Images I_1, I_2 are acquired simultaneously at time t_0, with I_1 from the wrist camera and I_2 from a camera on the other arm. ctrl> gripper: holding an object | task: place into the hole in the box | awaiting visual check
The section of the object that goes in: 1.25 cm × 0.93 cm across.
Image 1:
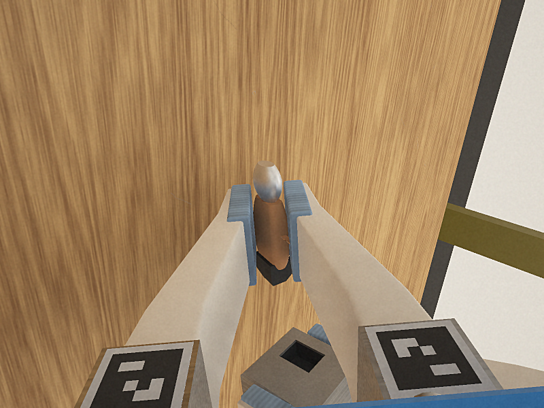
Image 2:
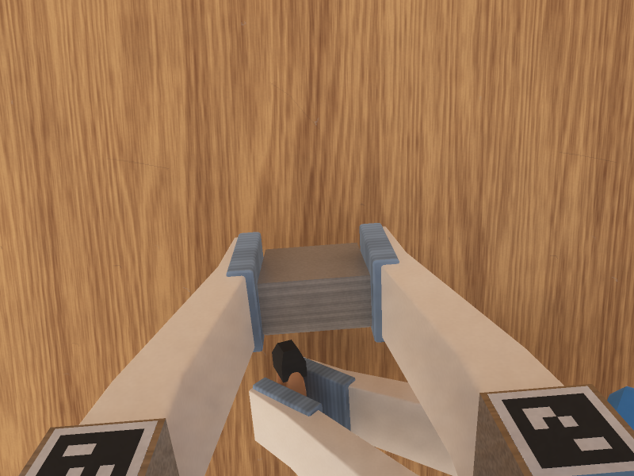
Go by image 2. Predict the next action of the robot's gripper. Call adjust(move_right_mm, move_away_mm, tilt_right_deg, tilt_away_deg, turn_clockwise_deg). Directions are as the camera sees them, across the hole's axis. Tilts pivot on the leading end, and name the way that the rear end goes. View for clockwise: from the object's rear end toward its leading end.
adjust(6.2, -17.4, 0, 0, -20)
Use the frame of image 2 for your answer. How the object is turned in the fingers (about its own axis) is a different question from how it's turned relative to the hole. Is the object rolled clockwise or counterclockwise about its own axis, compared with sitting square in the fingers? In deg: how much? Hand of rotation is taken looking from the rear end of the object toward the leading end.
28° counterclockwise
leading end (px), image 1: (274, 278)
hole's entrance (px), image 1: (301, 355)
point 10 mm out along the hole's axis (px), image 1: (300, 334)
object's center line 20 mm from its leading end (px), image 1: (271, 233)
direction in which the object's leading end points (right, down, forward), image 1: [0.07, 0.91, 0.40]
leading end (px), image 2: (287, 345)
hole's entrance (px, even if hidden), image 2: (302, 306)
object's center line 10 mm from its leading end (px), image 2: (289, 369)
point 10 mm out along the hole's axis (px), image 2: (304, 334)
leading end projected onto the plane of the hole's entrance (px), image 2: (281, 287)
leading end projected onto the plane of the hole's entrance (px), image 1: (278, 326)
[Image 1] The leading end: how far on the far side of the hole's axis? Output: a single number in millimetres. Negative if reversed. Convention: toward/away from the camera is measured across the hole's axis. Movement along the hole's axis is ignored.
17
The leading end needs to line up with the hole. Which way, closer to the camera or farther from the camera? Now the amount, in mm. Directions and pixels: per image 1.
17 mm closer
